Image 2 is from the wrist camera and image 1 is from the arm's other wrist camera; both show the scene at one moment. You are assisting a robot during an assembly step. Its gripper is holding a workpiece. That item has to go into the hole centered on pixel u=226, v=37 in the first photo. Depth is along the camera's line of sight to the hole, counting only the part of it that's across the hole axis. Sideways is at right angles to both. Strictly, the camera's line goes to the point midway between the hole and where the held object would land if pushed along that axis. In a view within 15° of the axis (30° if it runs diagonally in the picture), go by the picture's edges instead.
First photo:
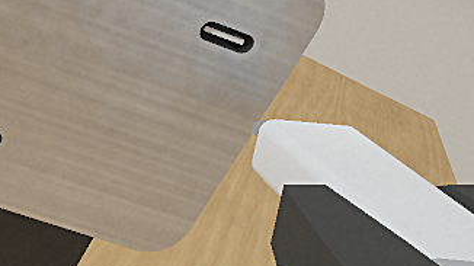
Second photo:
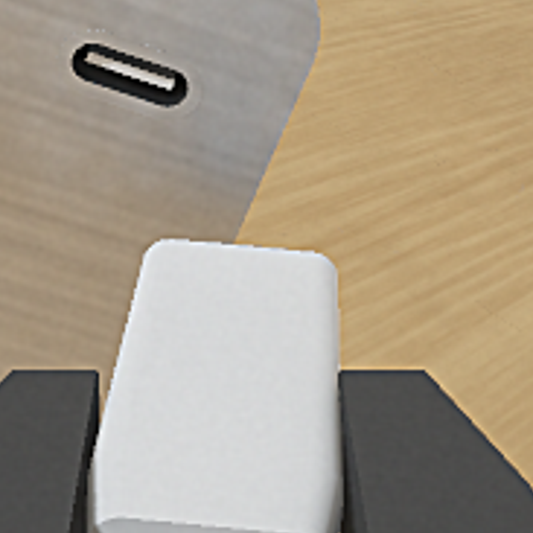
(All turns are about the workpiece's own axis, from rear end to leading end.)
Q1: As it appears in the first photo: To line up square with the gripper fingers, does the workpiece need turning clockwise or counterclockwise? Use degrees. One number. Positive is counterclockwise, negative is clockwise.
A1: 4

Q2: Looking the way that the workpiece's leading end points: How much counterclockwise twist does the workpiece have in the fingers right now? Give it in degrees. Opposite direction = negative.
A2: -4
